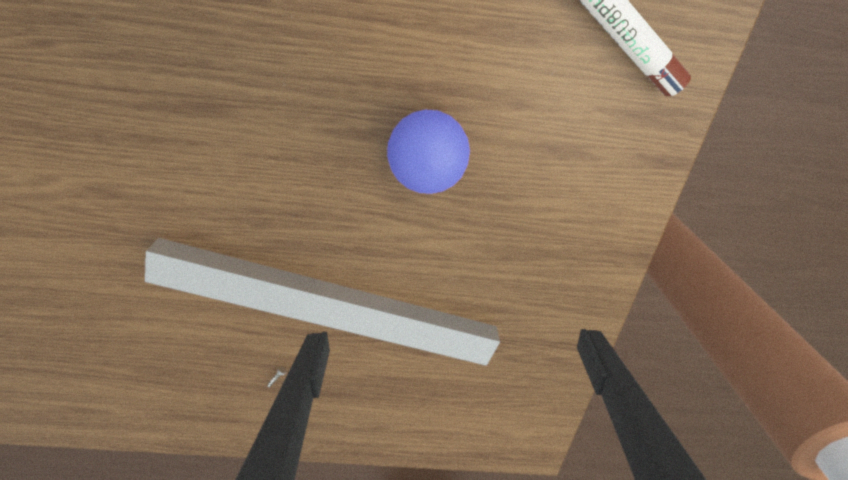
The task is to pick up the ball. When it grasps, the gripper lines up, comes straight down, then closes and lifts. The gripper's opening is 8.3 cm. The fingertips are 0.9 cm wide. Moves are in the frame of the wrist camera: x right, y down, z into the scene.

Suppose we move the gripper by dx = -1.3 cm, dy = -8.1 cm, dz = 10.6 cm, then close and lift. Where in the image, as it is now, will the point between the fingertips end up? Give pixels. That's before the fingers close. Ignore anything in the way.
[417, 156]

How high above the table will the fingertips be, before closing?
2.8 cm

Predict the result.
It's held firmly, and lifts cleanly.
